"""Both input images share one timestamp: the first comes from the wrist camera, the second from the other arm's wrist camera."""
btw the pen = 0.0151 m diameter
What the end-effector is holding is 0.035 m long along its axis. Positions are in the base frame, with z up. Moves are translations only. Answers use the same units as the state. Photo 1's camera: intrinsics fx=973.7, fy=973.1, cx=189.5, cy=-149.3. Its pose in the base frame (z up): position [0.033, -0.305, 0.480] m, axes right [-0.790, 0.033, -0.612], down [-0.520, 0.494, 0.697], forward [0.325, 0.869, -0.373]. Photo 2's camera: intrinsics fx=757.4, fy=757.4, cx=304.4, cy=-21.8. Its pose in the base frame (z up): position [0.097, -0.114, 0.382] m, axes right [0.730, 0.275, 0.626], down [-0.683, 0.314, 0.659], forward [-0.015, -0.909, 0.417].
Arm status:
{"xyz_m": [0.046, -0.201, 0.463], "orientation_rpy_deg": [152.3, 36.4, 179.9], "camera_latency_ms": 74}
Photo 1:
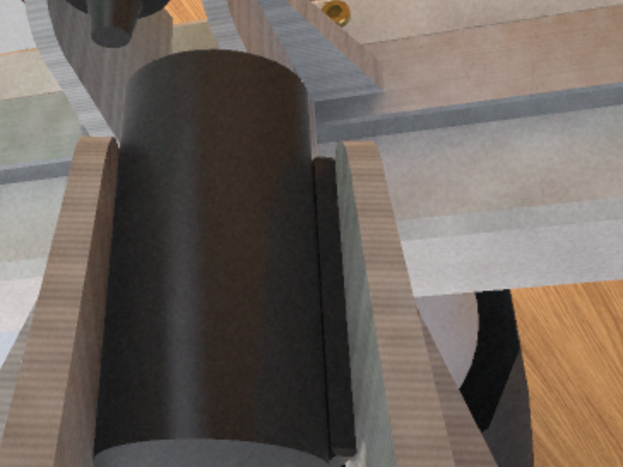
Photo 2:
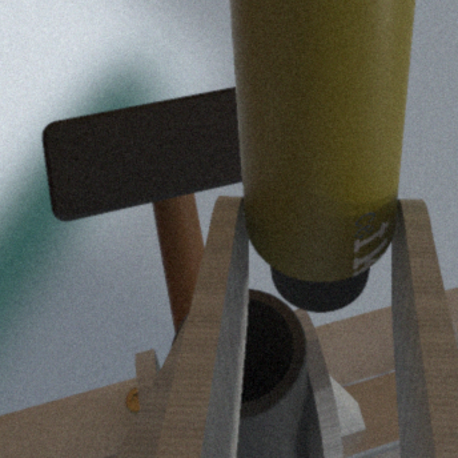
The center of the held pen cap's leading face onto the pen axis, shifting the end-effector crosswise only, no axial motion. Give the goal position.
[0.056, -0.201, 0.470]
